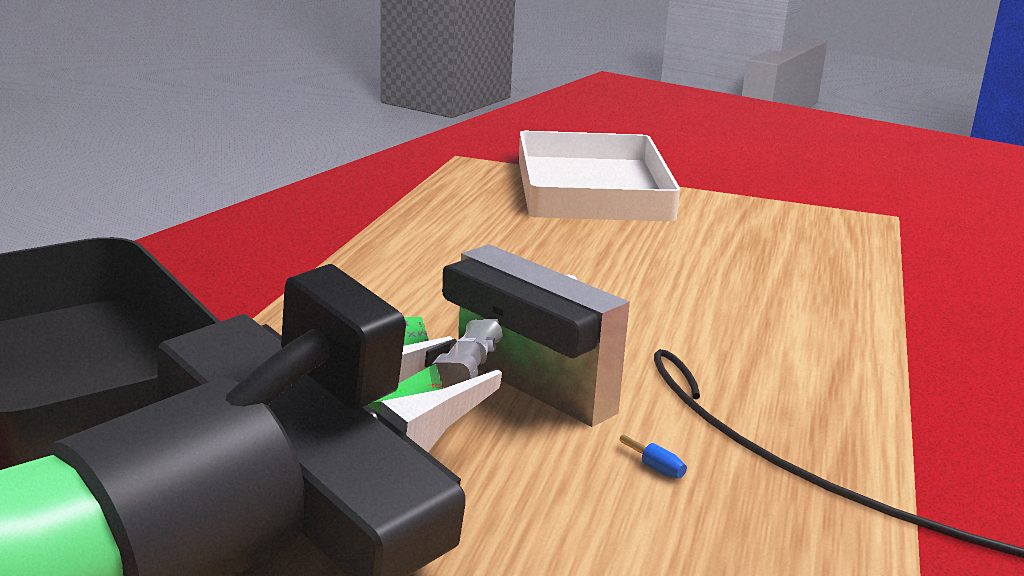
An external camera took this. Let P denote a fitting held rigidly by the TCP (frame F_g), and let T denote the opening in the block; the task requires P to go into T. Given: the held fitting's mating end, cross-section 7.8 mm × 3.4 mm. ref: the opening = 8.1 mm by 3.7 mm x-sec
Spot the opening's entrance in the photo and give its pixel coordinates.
(497, 311)
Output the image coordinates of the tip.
(491, 321)
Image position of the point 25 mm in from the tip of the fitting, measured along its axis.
(475, 343)
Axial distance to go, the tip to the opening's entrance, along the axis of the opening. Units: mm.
7.7 mm
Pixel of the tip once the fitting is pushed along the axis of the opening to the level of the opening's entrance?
(502, 317)
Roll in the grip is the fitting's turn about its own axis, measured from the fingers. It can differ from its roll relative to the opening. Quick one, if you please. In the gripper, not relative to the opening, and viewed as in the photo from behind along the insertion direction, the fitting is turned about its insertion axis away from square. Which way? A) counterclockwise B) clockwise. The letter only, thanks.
A
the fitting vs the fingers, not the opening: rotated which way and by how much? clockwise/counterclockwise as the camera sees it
counterclockwise, 19°
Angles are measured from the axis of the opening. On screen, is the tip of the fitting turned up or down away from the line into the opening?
up
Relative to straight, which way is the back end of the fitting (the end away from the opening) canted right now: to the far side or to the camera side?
Camera side
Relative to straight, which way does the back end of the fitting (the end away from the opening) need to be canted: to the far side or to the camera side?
Far side
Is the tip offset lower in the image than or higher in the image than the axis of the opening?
lower
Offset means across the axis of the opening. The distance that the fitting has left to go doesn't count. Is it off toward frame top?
No
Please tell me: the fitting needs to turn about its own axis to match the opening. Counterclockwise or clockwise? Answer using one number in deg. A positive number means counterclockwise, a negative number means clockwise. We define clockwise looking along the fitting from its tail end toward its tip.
-10
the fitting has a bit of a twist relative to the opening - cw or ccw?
ccw
